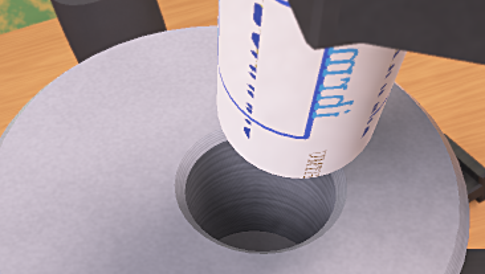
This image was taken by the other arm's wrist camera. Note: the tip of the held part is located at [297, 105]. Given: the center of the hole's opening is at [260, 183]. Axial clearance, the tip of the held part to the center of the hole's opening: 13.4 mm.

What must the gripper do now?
Tilt the held part's tail end 3° left and 17° away from the camera, pivoting on its tip. Move the held part 4 mm left and 2 mm towards the camera. Then guide it straight in.
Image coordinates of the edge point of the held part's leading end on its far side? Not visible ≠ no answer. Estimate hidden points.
[303, 35]
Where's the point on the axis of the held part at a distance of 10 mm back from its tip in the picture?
[305, 65]
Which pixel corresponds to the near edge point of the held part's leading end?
[290, 179]
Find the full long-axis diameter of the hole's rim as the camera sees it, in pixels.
152 px
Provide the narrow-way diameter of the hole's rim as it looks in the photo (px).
116 px
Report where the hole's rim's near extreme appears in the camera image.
[255, 245]
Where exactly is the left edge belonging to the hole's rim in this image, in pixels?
[185, 178]
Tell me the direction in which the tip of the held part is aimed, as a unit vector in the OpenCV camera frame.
[-0.02, 0.28, 0.96]
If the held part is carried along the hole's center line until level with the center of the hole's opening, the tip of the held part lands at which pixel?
[290, 172]
